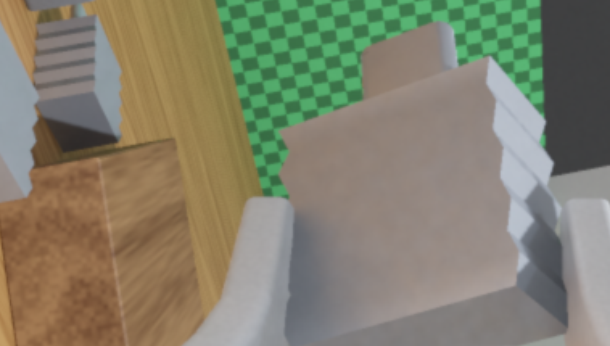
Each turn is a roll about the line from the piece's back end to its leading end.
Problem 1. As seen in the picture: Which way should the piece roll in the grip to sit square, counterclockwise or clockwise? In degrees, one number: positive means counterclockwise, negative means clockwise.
-27

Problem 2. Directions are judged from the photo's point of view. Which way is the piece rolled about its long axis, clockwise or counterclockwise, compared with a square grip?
Counterclockwise

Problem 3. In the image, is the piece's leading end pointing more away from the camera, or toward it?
Away

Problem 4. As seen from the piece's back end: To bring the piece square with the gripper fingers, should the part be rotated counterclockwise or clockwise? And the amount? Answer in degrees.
27° clockwise
